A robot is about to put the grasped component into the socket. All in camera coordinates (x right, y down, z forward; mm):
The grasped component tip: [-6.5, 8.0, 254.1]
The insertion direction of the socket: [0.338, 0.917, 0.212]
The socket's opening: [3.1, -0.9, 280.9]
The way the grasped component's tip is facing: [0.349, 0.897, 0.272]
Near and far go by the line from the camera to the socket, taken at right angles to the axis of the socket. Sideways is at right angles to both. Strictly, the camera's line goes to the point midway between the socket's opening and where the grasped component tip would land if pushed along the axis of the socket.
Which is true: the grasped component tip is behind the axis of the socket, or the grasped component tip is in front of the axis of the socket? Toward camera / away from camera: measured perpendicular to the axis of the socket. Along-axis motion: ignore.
in front
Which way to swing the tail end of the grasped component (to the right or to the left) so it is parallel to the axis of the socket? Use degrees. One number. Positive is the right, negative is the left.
1.0
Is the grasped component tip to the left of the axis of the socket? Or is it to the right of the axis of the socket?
left
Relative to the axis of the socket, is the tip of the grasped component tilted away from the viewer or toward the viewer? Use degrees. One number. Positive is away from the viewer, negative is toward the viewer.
3.5
